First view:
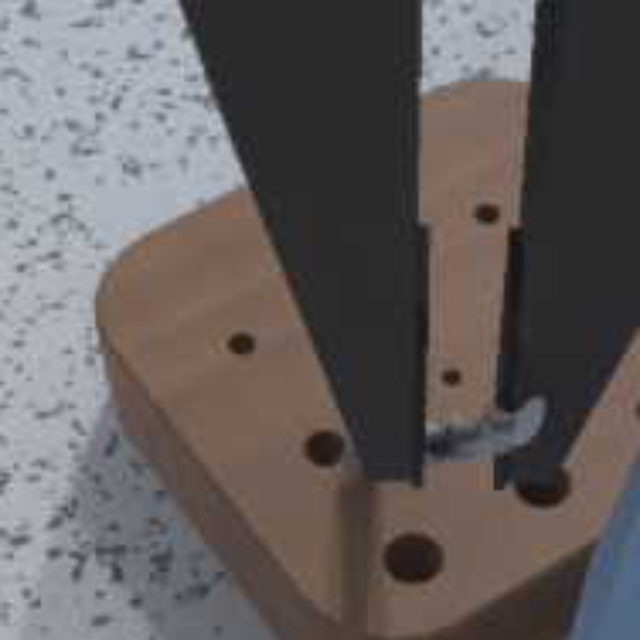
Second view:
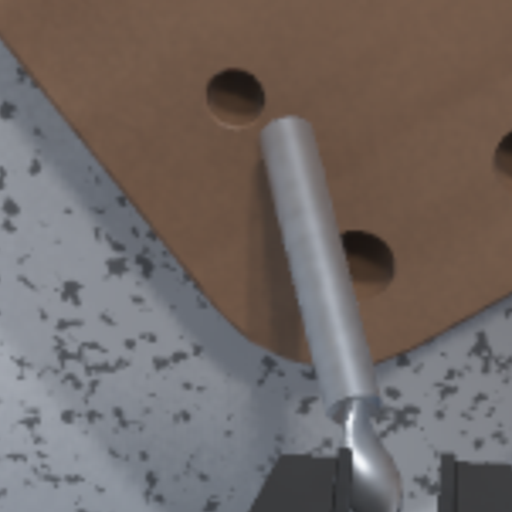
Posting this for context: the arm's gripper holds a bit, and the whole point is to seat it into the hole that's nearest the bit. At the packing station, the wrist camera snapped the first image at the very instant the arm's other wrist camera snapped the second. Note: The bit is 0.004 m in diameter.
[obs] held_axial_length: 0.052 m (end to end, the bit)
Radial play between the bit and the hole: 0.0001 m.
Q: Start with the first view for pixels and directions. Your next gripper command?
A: Swing the bit's rear end 13 degrees left and 32 degrees away from the camera, pivoting on its leading end. Shift the bit 3.5 mm left and 1.9 mm away from the camera. Then slide it straight in.
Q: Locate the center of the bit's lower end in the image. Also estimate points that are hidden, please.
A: [360, 456]
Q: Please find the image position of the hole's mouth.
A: [325, 448]
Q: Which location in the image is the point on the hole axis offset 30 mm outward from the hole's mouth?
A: [314, 248]
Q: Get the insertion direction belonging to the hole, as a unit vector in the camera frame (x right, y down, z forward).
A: [-0.02, 0.45, 0.89]
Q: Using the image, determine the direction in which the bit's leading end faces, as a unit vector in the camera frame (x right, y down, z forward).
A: [-0.28, -0.07, 0.96]
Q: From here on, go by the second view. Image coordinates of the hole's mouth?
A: [235, 99]
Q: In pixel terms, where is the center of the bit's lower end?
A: [284, 130]
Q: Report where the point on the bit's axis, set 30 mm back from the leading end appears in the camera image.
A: [377, 503]
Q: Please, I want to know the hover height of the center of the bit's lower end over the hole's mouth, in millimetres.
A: 1.0 mm
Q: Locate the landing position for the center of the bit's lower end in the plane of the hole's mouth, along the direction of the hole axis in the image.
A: [285, 123]
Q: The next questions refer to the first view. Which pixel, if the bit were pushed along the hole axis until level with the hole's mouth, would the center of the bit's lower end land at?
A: [360, 462]
